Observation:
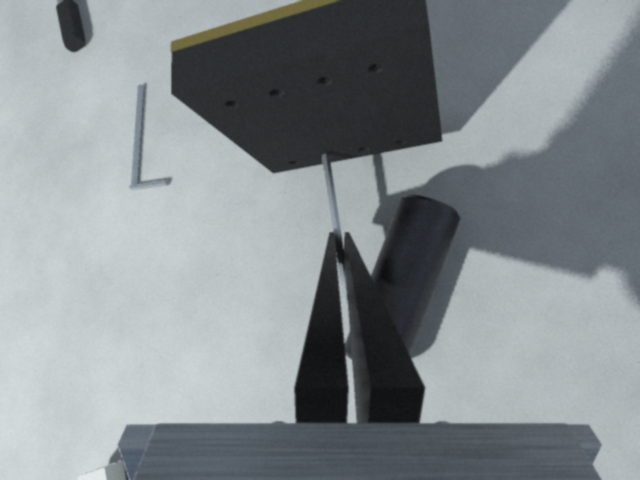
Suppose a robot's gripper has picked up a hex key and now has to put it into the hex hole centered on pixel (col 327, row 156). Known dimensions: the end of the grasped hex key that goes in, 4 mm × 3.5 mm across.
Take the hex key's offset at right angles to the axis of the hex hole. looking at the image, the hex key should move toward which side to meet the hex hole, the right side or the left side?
the right side
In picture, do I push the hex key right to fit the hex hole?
Yes
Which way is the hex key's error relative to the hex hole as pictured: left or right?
Left
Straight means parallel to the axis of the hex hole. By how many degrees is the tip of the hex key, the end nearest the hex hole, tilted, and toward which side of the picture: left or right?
4° to the left
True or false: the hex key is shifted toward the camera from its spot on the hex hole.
True
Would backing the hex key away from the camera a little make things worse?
No
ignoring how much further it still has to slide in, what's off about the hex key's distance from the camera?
it's too close
